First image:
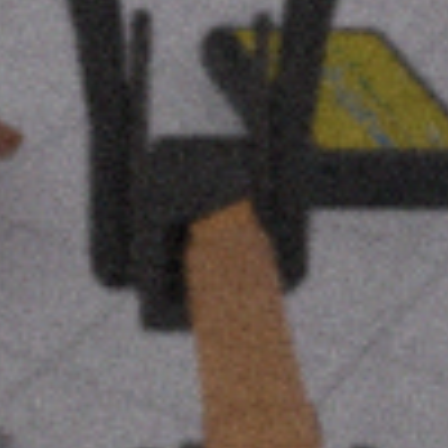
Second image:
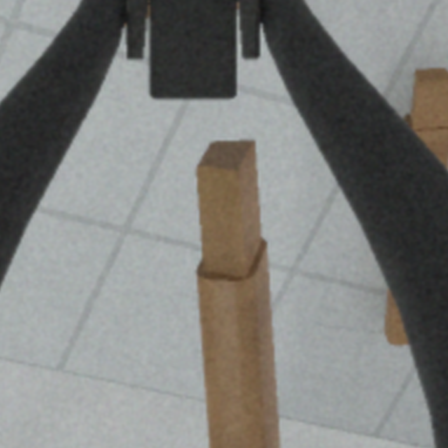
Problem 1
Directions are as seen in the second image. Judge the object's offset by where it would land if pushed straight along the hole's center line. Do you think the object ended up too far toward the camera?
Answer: Yes
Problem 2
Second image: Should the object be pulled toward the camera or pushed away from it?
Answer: pushed
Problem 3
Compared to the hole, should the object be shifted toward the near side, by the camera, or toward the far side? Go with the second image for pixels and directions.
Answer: Toward the far side, 3 mm.
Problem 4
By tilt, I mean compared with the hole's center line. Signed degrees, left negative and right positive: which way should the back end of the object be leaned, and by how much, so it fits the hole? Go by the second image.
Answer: -4°
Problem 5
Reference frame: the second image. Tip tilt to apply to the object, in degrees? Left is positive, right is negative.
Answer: -4°
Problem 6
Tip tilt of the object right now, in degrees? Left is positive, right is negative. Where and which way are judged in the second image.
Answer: +4°
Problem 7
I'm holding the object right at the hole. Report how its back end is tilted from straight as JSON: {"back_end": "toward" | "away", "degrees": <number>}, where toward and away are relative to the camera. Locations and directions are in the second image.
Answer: {"back_end": "toward", "degrees": 3}
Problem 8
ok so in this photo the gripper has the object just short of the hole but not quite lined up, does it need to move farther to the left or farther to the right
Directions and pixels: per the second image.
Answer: farther to the left
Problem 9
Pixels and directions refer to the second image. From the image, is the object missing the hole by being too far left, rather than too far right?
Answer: No
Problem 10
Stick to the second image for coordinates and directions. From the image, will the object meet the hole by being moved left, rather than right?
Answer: Yes
